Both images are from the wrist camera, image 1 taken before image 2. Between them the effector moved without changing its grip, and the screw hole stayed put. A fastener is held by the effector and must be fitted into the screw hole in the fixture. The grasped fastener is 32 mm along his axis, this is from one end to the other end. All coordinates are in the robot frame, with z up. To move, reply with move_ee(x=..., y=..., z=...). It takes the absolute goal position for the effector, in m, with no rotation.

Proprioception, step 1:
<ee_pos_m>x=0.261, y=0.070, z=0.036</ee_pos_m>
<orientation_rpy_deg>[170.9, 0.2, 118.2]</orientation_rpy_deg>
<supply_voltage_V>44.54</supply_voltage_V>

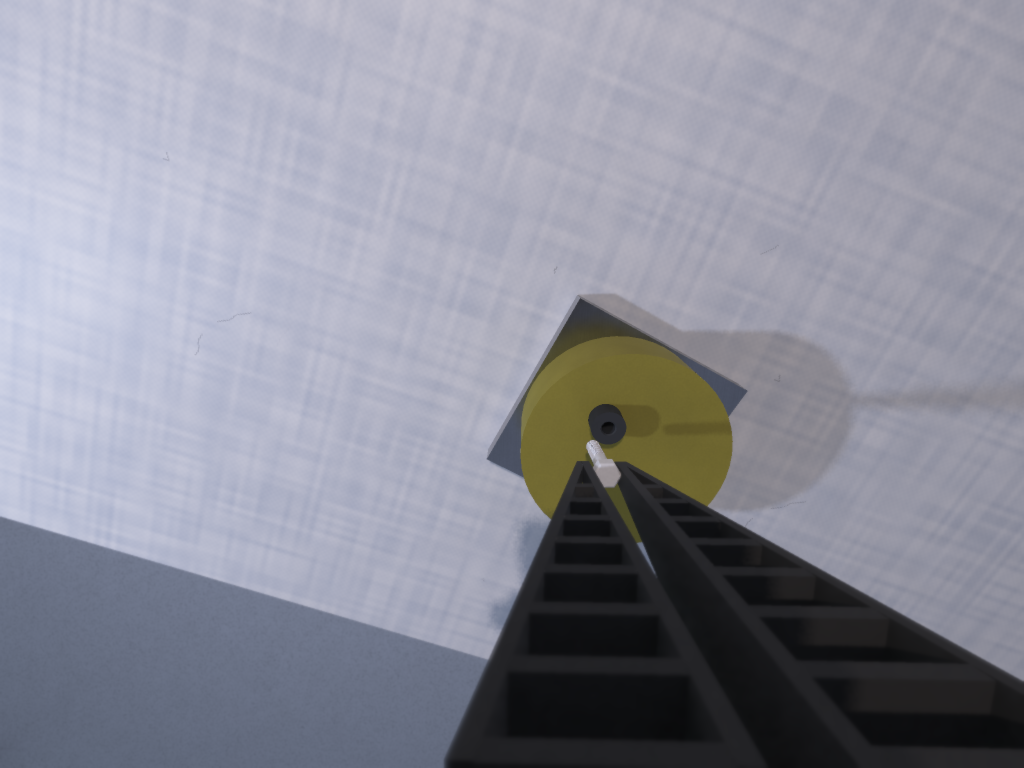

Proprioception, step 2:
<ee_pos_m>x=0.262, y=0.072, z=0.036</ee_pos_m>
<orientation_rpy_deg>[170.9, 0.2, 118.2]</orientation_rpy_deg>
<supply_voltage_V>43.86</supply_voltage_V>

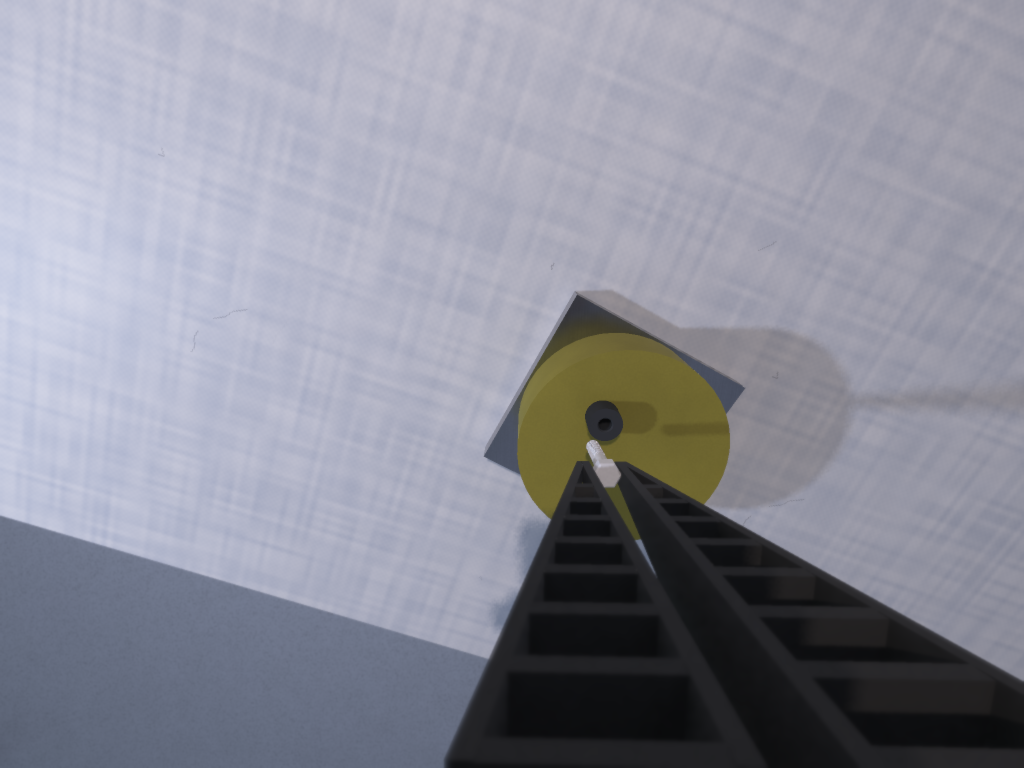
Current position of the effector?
x=0.262, y=0.072, z=0.036
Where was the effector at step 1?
x=0.261, y=0.070, z=0.036
